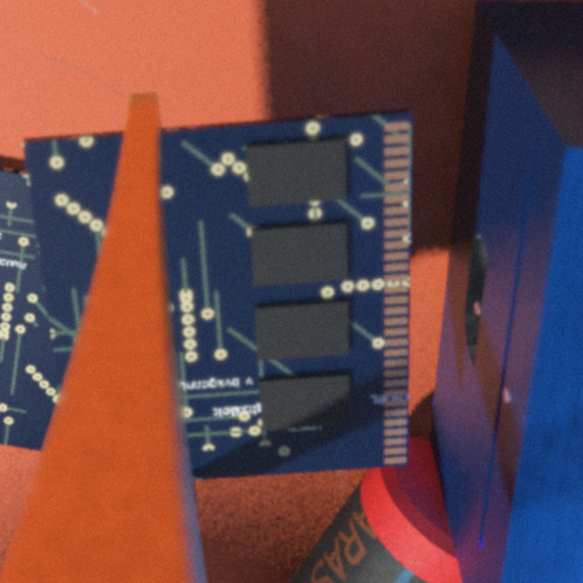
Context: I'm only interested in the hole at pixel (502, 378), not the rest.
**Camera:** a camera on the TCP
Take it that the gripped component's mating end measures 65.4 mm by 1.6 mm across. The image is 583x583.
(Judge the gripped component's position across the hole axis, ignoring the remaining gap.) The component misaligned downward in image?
No

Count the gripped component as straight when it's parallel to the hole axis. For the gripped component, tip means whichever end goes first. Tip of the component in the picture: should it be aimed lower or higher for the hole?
lower

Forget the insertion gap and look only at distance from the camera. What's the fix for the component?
Move it toward the camera.

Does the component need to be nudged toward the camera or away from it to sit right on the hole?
Toward it
